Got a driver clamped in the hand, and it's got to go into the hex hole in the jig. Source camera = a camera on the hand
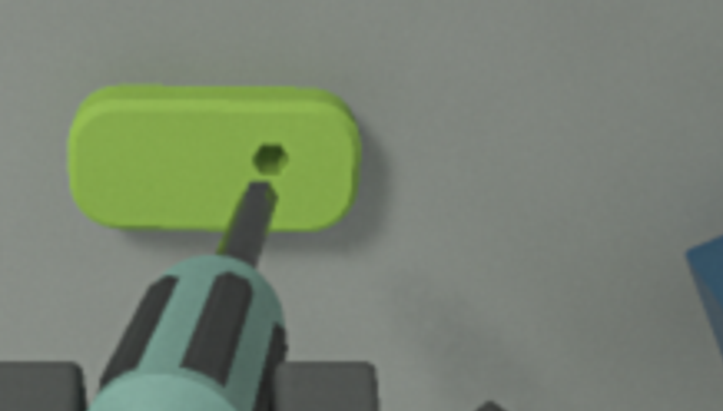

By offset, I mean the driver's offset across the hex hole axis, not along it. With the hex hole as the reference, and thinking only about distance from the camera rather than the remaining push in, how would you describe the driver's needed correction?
Further from the camera
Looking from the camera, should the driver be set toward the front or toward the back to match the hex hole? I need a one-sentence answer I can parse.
It should be set toward the back.
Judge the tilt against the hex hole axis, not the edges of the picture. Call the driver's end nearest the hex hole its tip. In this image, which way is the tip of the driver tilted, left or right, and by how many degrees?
Right, 6 degrees
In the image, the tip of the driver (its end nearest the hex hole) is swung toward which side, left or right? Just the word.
right
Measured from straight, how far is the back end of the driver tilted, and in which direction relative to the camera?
7°, toward the camera
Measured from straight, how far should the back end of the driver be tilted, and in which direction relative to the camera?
7°, away from the camera
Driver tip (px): [259, 196]
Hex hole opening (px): [271, 160]
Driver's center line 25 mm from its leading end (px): [242, 242]
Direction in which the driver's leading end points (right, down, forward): [0.16, -0.39, 0.91]
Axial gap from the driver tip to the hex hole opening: 29.3 mm
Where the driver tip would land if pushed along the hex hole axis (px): [257, 134]
